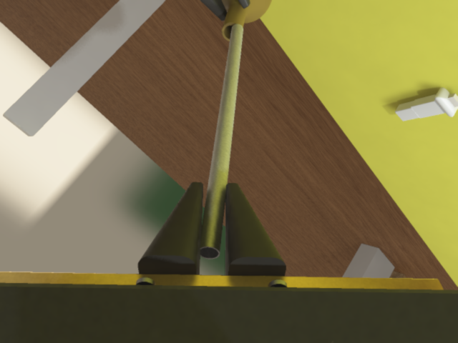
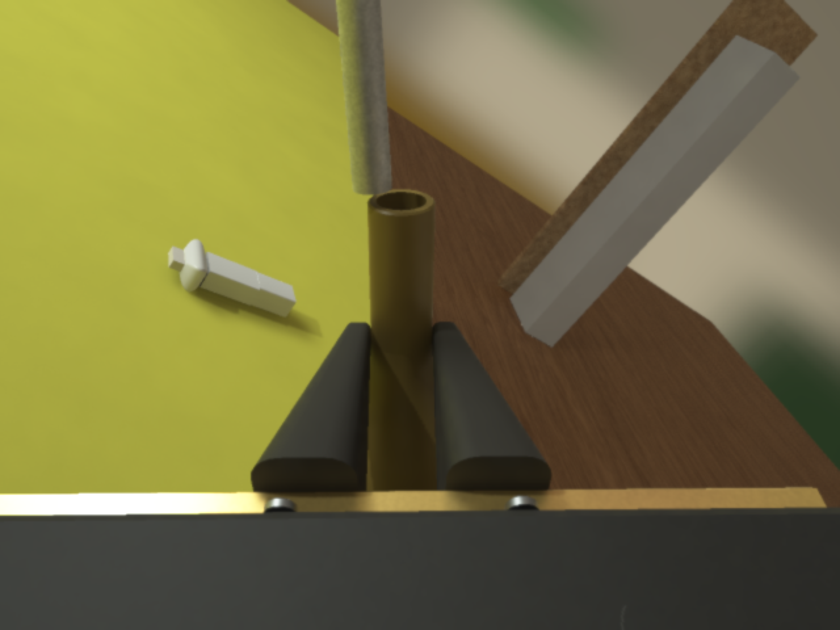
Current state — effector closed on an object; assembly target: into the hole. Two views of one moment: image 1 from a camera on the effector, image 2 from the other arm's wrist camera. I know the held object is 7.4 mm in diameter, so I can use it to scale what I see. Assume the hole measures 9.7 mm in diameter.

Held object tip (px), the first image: (237, 29)
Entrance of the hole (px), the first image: (231, 32)
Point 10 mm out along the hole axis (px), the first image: (229, 39)
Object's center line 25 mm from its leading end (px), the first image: (234, 48)
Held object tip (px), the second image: (372, 188)
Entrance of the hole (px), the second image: (401, 200)
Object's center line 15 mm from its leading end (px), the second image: (366, 107)
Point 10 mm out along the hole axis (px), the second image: (401, 149)
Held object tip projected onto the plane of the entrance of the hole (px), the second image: (372, 201)
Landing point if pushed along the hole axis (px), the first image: (237, 27)

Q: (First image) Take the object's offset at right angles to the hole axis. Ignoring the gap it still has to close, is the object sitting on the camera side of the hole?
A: Yes

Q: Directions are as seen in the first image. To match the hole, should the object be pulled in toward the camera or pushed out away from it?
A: Pushed out

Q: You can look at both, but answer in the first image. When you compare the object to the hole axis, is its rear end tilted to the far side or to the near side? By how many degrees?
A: 1° to the near side

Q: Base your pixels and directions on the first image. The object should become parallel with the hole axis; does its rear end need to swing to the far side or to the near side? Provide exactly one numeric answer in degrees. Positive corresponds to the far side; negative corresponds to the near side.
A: 1

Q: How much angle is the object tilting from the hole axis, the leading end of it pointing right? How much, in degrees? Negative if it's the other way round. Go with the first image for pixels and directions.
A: -3

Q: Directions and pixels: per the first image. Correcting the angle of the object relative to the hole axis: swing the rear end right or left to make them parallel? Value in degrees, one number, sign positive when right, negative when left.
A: -3

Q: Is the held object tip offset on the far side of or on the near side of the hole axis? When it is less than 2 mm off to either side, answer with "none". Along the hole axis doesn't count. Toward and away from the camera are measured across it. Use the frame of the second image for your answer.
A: none
